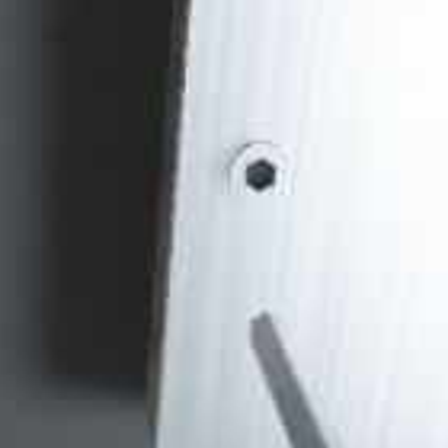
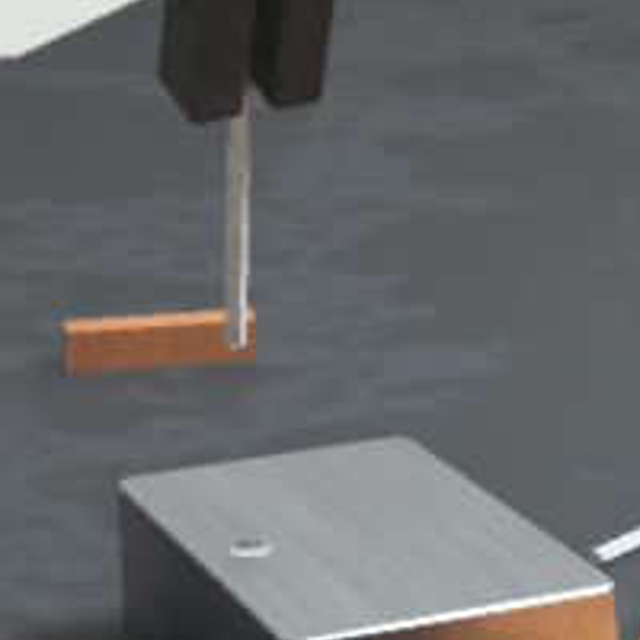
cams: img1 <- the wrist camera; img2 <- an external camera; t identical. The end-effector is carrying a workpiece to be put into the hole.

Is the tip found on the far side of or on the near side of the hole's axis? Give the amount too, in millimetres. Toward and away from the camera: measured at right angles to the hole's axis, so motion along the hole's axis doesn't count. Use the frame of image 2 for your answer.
4.2 mm to the near side
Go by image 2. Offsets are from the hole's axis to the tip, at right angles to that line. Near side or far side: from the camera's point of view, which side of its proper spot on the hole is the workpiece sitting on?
Near side
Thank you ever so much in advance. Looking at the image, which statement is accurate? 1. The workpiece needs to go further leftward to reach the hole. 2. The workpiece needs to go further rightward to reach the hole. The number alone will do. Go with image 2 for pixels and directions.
2
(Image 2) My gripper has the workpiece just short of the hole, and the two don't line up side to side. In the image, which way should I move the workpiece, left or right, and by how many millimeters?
Right, 1.1 mm
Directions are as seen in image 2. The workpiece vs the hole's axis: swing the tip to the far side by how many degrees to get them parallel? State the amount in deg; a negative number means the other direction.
1
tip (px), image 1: (266, 328)
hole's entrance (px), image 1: (260, 175)
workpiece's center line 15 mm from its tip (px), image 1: (298, 405)
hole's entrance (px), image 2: (249, 543)
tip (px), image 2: (235, 344)
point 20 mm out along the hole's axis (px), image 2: (245, 420)
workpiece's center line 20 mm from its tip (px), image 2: (237, 217)
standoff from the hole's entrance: 33.4 mm
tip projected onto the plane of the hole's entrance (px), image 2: (243, 553)
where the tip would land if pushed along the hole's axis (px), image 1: (234, 207)
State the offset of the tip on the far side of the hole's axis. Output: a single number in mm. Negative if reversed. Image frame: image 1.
2.3
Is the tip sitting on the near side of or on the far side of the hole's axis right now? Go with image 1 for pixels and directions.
far side
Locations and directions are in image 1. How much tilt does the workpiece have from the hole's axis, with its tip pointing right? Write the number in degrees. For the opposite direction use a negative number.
-3
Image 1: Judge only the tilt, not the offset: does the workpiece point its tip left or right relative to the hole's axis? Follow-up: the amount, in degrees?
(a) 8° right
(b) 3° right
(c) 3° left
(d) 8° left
c
